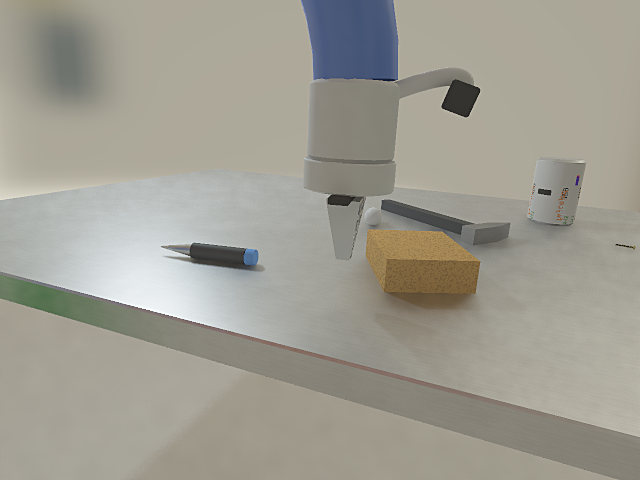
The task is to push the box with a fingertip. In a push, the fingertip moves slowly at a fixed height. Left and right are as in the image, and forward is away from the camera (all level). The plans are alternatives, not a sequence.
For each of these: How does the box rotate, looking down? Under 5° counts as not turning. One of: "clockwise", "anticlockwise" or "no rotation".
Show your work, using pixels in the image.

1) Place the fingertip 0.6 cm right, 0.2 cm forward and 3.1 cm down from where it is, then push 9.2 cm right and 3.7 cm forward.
Center of mass: (416, 258)
Path: (348, 288) to (437, 278)
Looking along the push, its line passes 3.8 cm right of the center of mass.
Pushing on the right turns it counterclockwise.
Answer: anticlockwise

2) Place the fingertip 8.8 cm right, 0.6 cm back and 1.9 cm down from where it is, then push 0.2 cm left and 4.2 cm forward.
Center of mass: (416, 258)
Path: (440, 283) to (426, 268)
The line of the push goes through the center of mass.
That leaves almost no lever to turn it.
Answer: no rotation
